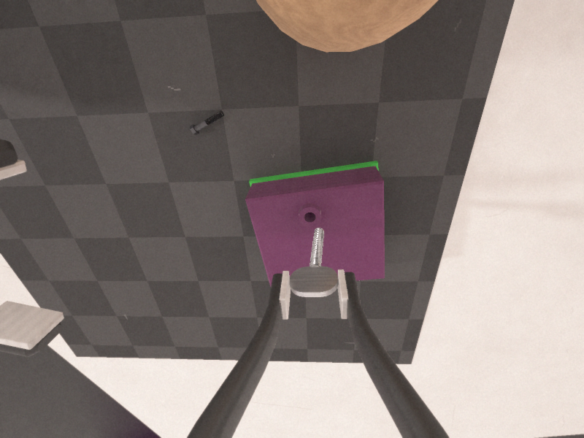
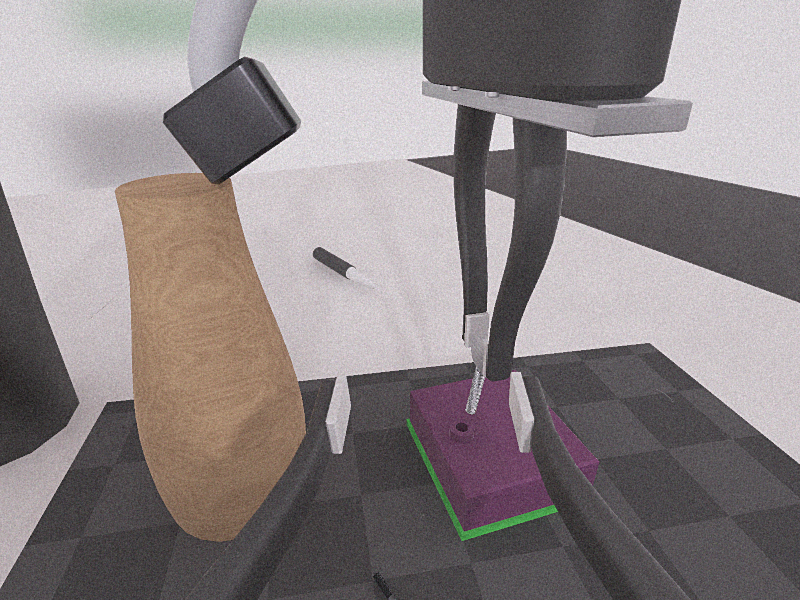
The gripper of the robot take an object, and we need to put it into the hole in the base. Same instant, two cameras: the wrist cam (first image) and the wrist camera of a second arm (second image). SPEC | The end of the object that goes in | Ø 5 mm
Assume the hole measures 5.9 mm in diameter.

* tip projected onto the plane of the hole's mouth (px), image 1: [319, 226]
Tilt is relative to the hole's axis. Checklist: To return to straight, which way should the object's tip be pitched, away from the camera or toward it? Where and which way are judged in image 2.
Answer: The tip should be pitched 4° toward the camera.
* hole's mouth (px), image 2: [462, 427]
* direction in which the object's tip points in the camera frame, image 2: [-0.09, 0.85, 0.52]
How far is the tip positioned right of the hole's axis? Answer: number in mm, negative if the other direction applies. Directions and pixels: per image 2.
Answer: 3.2
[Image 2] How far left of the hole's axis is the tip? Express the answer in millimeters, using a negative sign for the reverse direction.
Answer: -3.2
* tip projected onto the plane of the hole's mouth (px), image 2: [469, 418]
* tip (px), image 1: [319, 231]
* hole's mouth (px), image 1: [309, 217]
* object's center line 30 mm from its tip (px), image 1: [314, 275]
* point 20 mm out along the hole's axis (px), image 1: [309, 240]
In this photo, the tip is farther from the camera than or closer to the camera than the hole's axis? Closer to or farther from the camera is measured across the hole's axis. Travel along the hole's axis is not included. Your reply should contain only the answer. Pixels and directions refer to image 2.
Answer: farther
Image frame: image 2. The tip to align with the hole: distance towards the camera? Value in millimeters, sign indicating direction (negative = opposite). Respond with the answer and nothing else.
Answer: 6.2
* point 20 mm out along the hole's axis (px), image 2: [465, 393]
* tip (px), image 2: [470, 410]
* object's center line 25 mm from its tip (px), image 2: [480, 370]
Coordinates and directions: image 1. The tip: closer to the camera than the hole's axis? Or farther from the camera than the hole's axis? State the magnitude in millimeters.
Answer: farther, 5.4 mm
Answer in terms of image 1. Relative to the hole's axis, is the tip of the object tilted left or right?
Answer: right
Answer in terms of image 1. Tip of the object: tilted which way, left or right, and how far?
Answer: 6° to the right
